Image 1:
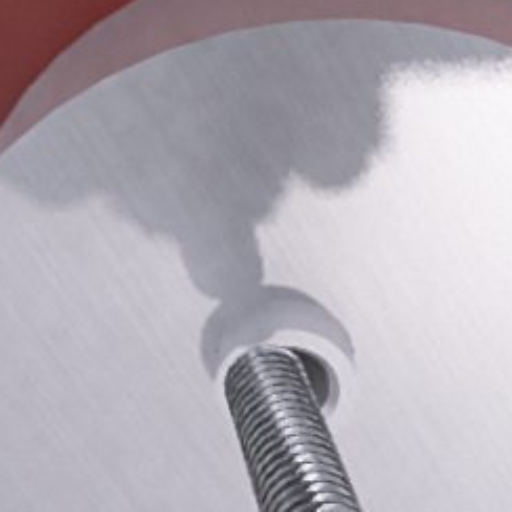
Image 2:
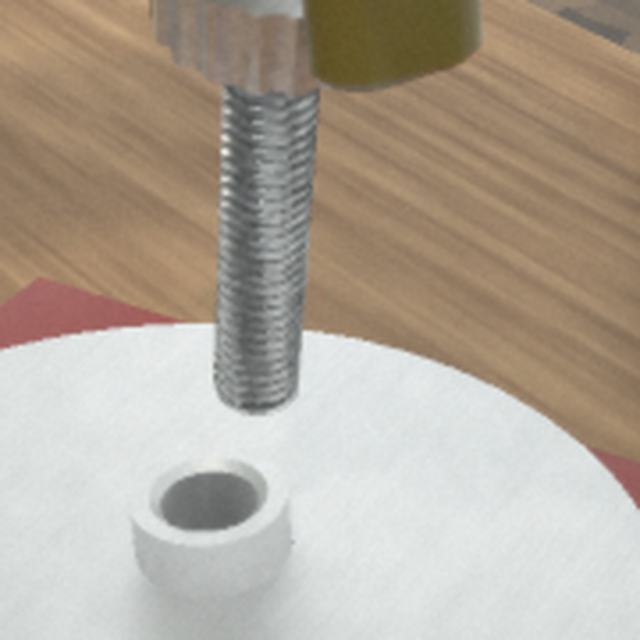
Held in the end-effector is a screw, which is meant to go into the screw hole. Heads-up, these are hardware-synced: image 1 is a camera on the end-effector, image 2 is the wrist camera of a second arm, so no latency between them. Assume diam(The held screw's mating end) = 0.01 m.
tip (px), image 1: (263, 379)
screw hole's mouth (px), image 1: (286, 392)
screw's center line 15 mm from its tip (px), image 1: (289, 451)
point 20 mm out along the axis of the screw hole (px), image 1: (286, 489)
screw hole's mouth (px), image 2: (208, 493)
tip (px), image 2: (256, 387)
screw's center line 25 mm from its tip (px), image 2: (264, 222)
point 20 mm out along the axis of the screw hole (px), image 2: (192, 352)
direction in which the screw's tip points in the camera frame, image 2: [-0.10, 0.67, 0.73]
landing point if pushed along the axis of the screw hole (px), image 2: (262, 456)
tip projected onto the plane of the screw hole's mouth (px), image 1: (264, 335)
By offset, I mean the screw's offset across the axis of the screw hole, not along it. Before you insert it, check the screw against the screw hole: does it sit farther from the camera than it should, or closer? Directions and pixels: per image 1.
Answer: Closer
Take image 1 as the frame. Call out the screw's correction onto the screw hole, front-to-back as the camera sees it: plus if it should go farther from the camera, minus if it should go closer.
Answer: +8.6 mm
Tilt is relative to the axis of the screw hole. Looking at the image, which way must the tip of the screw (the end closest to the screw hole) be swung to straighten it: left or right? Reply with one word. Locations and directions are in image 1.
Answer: right
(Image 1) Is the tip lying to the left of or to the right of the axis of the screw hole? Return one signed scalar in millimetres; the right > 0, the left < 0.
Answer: -2.8
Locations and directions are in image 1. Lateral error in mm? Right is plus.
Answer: -2.8 mm
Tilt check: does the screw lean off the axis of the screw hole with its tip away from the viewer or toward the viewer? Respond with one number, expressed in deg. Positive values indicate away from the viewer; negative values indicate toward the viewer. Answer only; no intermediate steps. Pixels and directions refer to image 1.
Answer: 0.9
